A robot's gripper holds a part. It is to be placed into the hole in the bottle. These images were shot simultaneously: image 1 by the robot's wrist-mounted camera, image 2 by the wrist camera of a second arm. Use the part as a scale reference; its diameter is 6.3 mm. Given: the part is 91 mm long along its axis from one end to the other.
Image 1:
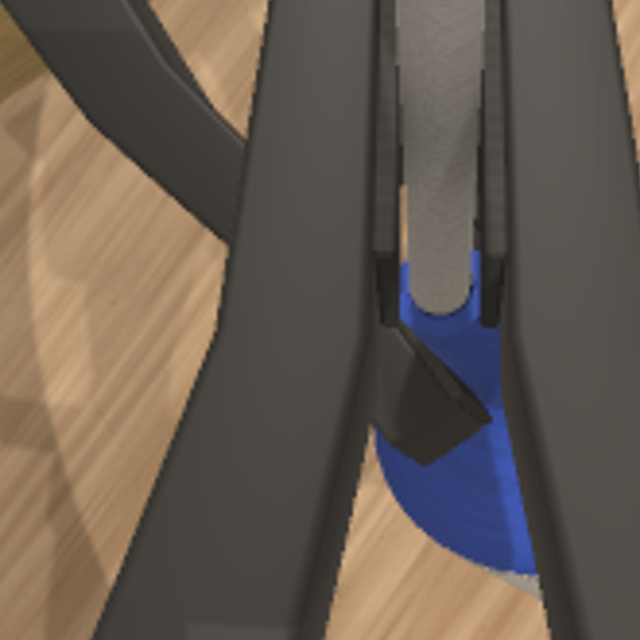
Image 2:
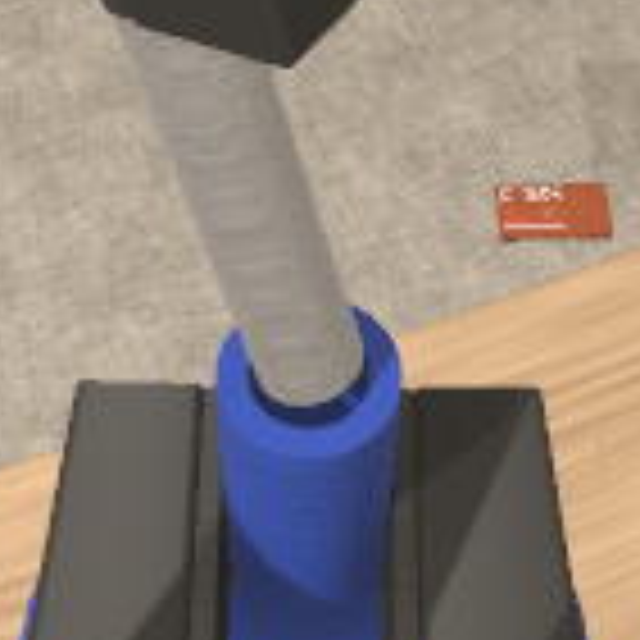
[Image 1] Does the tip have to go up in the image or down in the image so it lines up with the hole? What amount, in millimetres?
0.3 mm up

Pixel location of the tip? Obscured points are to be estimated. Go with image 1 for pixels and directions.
(439, 286)

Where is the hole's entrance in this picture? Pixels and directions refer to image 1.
(441, 287)

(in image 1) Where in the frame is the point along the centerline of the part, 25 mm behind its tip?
(440, 188)

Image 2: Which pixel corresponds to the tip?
(310, 361)

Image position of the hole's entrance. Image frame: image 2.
(309, 374)

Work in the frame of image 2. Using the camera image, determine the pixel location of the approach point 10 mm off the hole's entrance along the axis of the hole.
(310, 280)

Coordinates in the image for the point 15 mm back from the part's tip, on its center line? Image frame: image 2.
(243, 179)

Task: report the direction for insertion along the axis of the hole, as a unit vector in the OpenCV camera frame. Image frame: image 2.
[0.00, 0.68, 0.73]

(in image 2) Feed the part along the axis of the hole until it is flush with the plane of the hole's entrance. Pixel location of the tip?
(310, 370)

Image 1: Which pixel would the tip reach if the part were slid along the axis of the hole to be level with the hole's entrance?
(442, 289)
